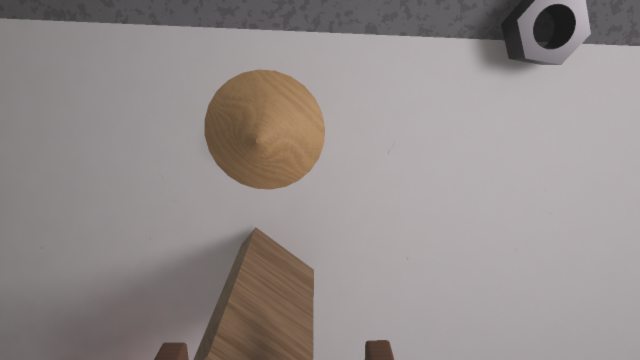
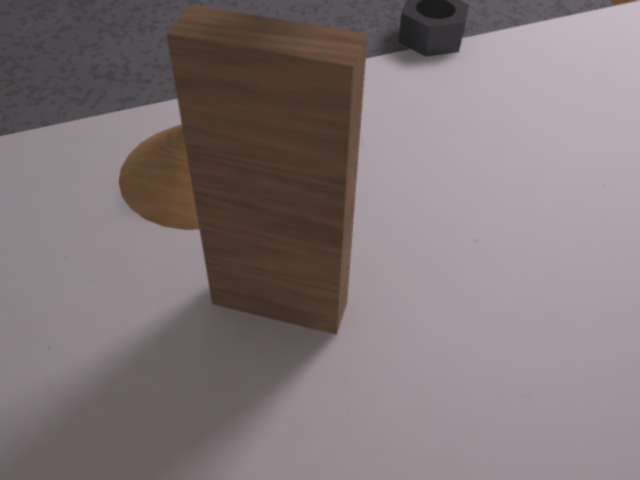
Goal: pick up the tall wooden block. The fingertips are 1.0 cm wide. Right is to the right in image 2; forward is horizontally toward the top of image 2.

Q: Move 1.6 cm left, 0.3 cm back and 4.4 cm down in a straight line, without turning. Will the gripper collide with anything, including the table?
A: No
